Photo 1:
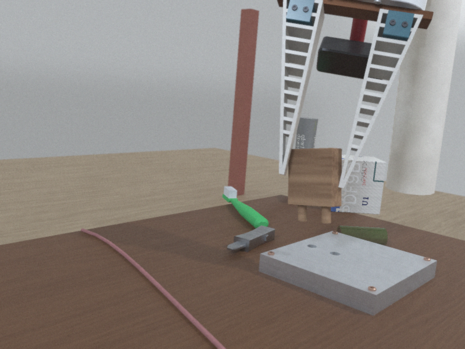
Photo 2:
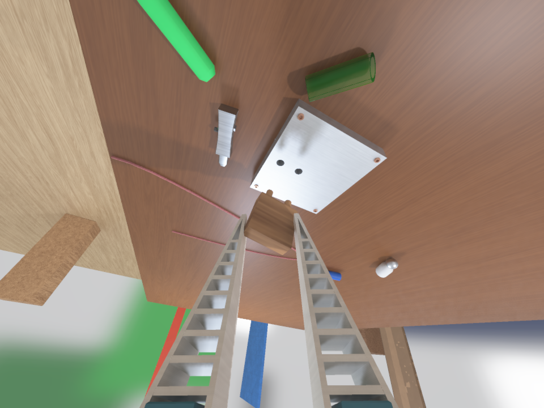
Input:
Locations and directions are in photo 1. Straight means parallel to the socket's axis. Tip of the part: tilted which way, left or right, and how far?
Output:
6° to the right
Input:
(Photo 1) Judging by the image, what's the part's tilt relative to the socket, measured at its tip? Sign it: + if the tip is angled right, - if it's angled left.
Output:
6°
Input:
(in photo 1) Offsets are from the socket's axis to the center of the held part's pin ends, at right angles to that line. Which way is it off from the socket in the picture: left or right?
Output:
Left
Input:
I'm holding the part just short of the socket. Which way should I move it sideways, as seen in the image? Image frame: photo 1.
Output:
Right.
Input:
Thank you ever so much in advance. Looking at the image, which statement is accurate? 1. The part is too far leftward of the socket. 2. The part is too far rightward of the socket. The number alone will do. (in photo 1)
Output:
1
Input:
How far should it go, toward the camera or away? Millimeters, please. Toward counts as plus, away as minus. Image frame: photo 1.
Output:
-15.8 mm
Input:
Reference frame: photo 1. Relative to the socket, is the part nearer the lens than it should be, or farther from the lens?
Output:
Nearer
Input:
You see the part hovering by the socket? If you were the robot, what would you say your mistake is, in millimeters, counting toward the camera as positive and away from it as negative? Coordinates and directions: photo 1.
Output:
+15.8 mm
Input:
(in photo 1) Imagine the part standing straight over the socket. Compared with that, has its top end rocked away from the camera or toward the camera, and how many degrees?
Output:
Away from the camera, 9 degrees.
